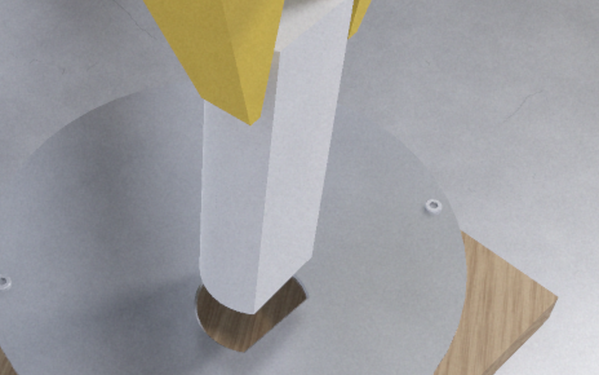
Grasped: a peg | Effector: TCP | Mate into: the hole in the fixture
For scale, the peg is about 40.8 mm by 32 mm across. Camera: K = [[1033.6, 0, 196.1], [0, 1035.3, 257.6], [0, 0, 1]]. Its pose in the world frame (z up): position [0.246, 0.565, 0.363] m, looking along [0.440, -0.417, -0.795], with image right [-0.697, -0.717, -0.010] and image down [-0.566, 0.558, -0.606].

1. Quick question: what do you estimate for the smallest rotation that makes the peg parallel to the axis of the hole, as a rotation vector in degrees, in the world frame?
[-2, 0, 0]
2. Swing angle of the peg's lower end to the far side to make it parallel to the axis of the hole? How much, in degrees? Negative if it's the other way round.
2
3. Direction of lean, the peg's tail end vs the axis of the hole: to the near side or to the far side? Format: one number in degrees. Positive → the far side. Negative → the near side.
2
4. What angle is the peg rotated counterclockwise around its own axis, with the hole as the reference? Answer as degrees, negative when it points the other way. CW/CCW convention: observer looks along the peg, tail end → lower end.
6
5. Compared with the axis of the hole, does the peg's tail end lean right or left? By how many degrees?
Right, 1°
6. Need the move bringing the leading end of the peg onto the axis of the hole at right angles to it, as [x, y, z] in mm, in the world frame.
[0.1, 1.2, 0.0]
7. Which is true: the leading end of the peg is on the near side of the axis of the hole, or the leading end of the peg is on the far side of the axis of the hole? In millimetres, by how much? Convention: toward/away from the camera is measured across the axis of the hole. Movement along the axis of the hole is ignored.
Far side, 1 mm
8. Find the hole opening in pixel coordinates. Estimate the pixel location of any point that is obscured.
(252, 304)
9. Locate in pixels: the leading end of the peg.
(257, 267)
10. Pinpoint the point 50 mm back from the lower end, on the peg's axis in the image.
(266, 169)
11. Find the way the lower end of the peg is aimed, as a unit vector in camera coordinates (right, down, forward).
[-0.02, 0.63, 0.78]
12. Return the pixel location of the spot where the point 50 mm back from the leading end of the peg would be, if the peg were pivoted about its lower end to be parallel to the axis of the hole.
(263, 172)
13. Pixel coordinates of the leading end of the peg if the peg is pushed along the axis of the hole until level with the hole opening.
(254, 302)
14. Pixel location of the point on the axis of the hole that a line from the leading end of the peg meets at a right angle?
(254, 269)
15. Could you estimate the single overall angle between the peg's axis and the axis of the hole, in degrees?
2°
